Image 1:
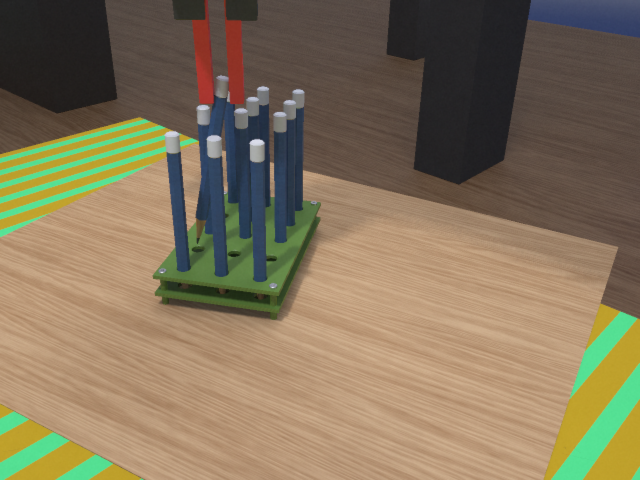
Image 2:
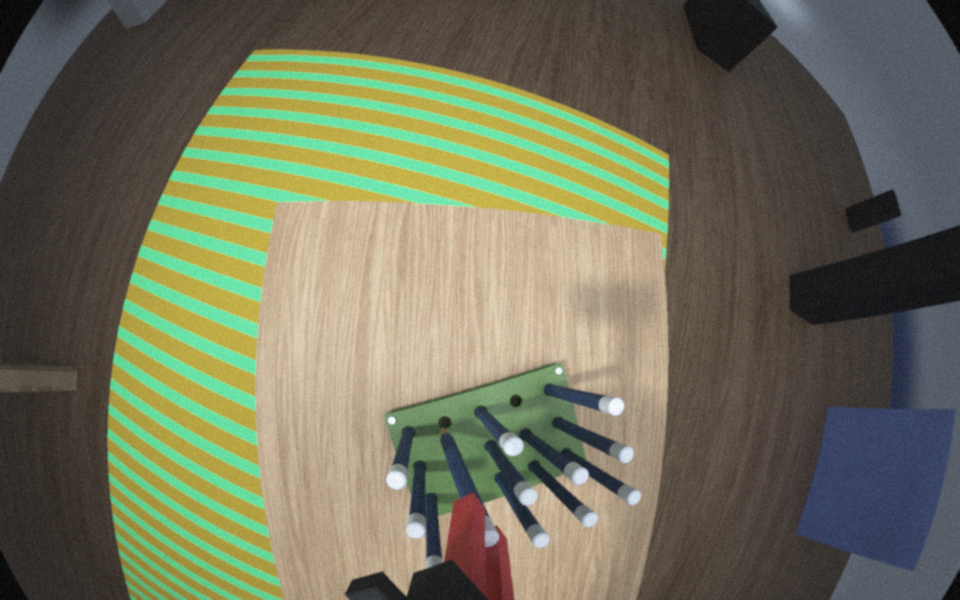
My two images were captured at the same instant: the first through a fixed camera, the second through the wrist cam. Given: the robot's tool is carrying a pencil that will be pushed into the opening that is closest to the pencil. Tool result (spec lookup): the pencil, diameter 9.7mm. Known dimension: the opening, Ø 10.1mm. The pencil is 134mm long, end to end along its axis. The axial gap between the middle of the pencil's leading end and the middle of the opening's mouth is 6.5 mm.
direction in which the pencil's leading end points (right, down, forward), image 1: [-0.22, 0.86, 0.47]
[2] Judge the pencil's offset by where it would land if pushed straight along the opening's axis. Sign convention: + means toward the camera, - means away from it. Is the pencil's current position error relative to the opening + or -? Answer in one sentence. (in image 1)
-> The error is +.
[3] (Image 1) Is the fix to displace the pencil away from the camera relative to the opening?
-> Yes
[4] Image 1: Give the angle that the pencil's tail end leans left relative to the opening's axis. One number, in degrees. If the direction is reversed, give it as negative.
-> -11
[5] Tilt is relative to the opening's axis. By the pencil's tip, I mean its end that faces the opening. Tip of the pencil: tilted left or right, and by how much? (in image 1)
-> Left by 11°
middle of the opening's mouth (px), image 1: [198, 248]
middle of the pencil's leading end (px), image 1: [197, 243]
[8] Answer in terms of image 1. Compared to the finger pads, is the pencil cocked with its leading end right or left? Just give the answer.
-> left
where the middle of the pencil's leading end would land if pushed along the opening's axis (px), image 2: [441, 424]
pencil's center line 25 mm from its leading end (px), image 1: [201, 215]
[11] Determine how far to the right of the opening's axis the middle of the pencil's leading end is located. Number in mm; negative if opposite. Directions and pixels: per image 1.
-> -0.2
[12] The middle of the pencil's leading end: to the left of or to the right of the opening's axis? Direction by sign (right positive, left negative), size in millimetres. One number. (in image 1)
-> -0.2
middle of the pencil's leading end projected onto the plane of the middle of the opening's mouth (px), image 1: [197, 250]
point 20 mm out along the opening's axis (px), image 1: [196, 226]
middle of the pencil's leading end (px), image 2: [441, 426]
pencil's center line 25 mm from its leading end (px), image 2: [446, 439]
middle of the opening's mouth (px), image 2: [444, 422]
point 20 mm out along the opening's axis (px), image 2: [446, 428]
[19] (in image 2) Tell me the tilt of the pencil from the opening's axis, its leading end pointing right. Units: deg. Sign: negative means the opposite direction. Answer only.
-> -6
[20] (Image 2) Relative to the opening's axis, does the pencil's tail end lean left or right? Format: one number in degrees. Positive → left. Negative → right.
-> -6
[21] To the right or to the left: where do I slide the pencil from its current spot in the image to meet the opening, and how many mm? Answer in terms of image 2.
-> To the right, 2.6 mm
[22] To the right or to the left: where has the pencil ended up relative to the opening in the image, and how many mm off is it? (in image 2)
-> To the left, 2.6 mm
